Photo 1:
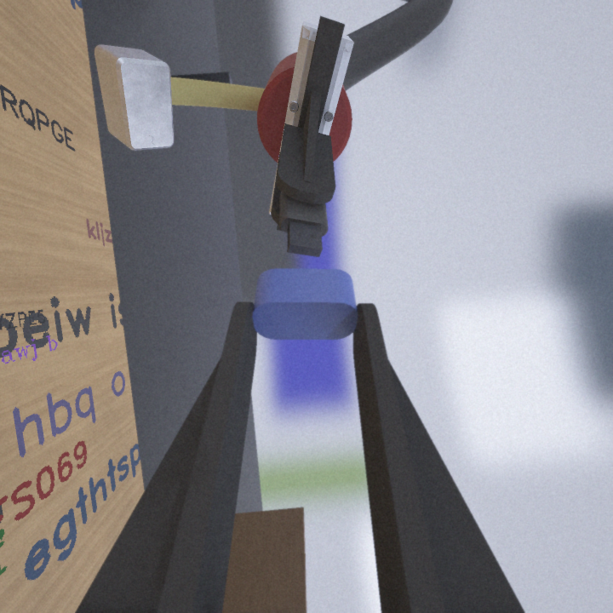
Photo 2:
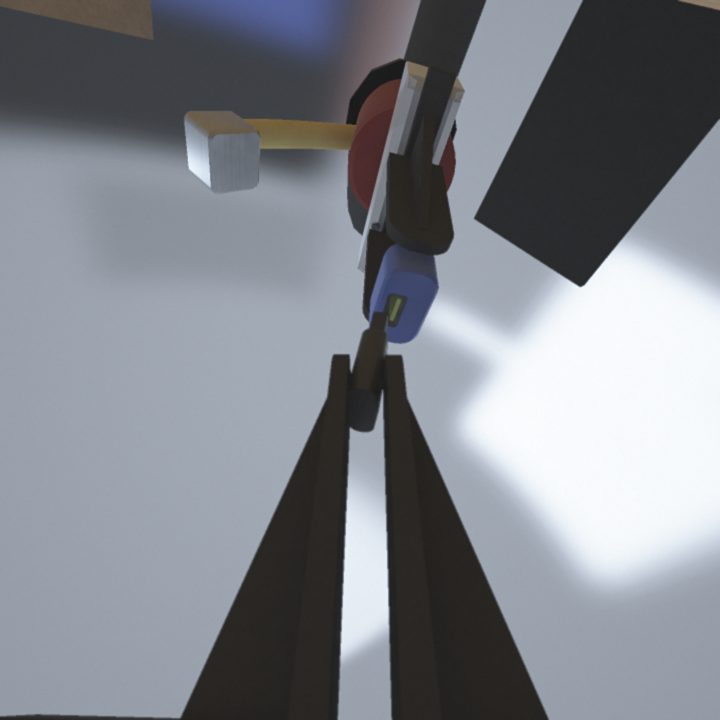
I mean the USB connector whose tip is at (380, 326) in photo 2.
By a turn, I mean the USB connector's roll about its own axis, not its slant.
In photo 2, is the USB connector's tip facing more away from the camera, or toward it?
away
